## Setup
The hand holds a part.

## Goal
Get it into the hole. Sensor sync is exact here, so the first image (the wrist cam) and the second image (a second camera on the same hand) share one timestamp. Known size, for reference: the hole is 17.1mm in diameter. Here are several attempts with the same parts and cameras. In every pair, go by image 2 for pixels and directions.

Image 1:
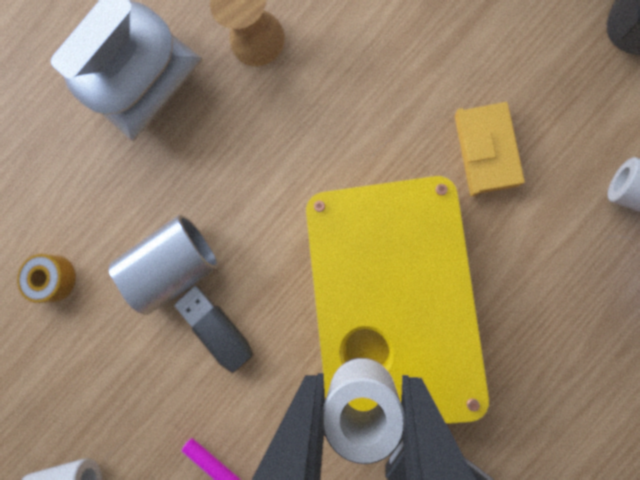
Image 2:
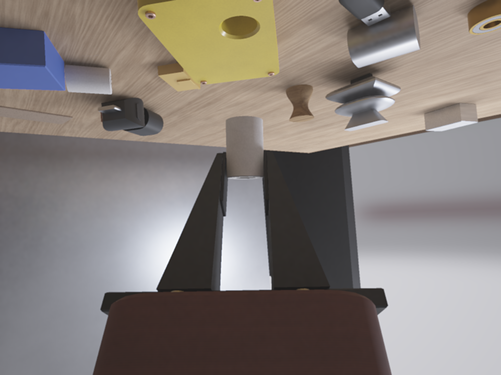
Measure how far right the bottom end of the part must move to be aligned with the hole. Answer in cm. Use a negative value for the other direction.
0.1
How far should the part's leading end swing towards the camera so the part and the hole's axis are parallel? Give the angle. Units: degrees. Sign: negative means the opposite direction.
0
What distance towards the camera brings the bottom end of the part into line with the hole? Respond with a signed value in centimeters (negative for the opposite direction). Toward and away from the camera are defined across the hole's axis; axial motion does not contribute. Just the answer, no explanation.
-0.4
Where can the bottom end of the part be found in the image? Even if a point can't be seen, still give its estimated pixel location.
(244, 120)
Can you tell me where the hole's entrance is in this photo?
(239, 28)

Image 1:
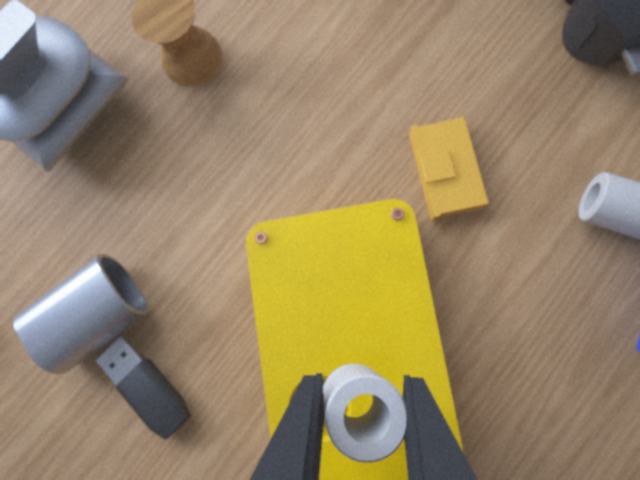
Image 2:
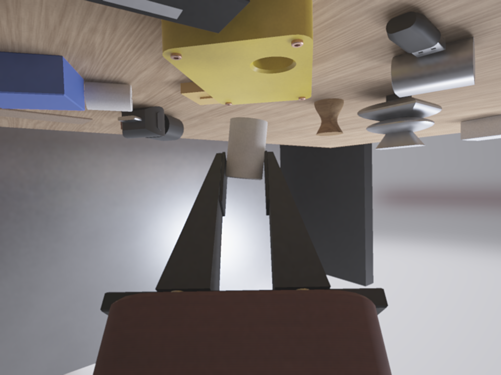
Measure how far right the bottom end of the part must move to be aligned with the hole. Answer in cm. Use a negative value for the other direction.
1.1
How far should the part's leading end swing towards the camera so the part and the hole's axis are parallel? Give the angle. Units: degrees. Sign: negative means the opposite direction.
-1
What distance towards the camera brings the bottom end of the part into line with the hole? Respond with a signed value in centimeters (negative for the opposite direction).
0.7
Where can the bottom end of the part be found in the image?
(248, 121)
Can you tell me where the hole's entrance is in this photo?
(273, 65)

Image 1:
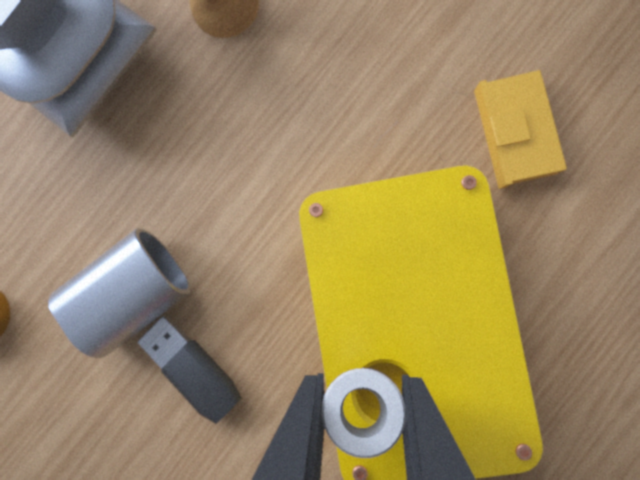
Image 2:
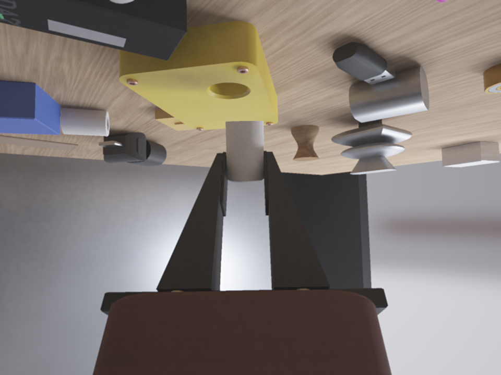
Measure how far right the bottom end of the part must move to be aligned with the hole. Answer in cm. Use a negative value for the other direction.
-0.7
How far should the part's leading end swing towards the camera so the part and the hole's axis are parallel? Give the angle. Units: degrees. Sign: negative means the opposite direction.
-14
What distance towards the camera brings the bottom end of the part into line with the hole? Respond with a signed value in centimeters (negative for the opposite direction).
-0.1
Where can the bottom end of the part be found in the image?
(244, 121)
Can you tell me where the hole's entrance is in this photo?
(228, 91)
